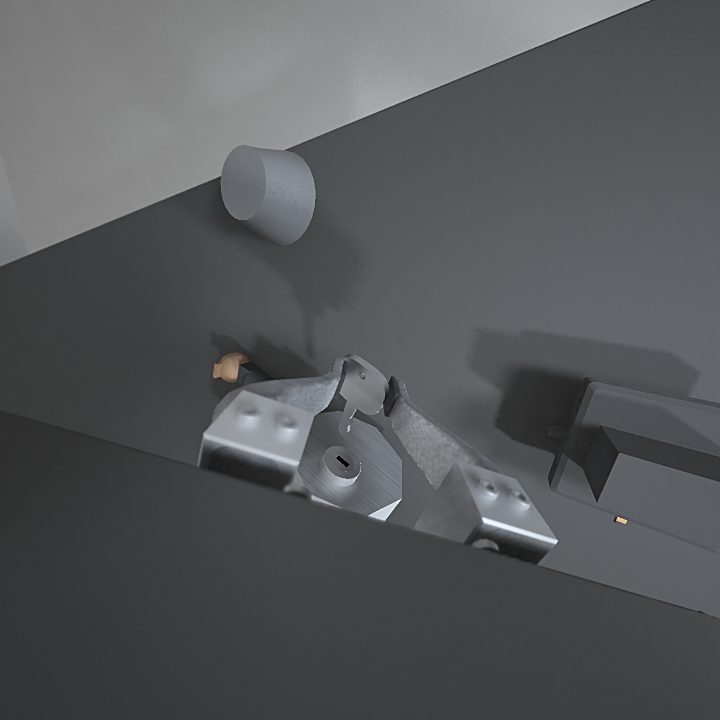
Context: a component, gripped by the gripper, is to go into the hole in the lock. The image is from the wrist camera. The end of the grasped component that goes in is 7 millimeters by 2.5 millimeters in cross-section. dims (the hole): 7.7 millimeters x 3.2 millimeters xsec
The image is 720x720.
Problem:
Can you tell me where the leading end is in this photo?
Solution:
(342, 433)
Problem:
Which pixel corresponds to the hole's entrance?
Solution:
(342, 461)
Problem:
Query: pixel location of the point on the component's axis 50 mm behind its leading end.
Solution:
(362, 379)
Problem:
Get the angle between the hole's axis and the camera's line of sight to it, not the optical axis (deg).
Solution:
46 degrees
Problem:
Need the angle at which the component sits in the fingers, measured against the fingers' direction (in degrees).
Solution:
66 degrees
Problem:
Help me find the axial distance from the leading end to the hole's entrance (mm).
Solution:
4 mm
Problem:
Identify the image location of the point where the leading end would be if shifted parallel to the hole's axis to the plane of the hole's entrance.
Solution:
(340, 438)
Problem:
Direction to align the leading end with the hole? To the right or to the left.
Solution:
Right
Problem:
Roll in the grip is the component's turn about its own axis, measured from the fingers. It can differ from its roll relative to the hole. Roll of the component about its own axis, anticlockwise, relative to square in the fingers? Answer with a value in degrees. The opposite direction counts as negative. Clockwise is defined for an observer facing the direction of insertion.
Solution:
-29
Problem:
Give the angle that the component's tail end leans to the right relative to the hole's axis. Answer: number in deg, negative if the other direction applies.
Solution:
-4
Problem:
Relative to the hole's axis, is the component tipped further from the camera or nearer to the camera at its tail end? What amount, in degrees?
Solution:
Nearer, 20 degrees
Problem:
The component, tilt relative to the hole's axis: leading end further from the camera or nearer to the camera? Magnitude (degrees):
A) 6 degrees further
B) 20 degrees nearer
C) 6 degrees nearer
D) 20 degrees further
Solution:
D
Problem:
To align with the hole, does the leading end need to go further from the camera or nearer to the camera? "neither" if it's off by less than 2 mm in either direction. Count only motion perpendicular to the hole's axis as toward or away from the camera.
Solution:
Nearer
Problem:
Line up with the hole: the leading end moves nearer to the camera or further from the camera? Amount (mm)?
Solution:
Nearer, 15 mm
